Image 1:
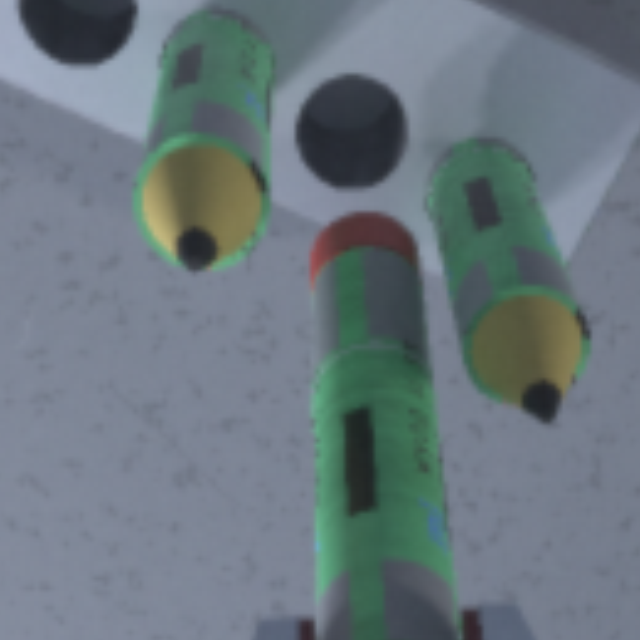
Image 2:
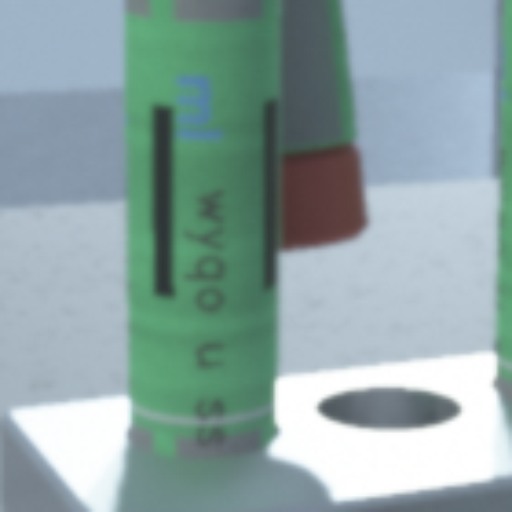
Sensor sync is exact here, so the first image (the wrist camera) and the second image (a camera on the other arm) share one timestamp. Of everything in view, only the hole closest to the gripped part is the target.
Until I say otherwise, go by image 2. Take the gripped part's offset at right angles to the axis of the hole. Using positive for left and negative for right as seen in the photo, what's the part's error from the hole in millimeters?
+8.7 mm
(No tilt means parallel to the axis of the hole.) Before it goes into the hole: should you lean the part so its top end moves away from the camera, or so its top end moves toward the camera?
toward
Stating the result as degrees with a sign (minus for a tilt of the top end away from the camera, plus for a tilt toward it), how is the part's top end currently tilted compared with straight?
-7°
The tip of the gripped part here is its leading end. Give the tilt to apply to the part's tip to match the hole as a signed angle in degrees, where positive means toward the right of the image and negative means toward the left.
-7°
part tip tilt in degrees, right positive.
7
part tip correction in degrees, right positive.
-7
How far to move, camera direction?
6.6 mm toward the camera.
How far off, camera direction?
6.6 mm too far from the camera.
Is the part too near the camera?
No
